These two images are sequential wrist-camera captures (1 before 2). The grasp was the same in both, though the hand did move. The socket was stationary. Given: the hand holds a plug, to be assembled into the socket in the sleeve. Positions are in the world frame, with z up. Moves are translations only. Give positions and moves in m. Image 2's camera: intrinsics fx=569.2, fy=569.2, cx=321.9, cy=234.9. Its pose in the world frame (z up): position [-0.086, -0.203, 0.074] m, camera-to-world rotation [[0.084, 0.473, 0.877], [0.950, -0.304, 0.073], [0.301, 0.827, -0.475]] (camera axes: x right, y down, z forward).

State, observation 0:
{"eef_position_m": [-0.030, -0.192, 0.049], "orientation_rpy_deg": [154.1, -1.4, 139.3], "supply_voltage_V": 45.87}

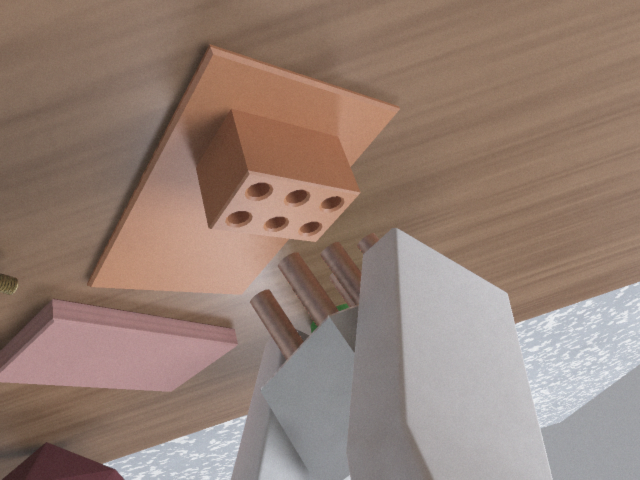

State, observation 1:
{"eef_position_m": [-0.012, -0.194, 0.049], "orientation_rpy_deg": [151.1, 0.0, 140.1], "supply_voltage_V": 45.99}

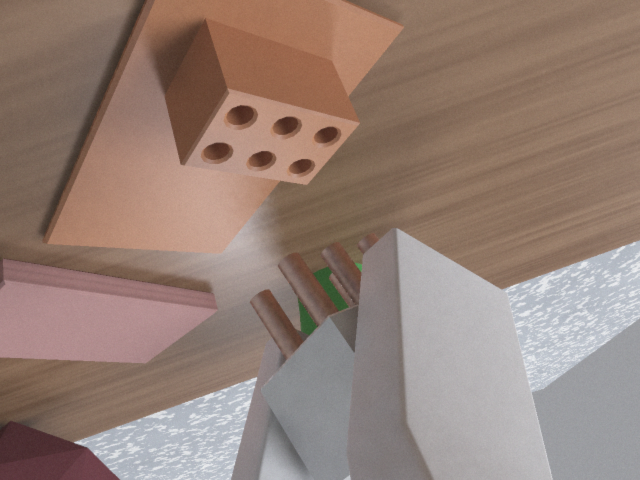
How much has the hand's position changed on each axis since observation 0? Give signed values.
[0.018, -0.002, 0.000]
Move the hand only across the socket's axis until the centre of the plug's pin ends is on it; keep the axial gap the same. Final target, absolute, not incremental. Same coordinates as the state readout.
[-0.012, -0.194, 0.049]
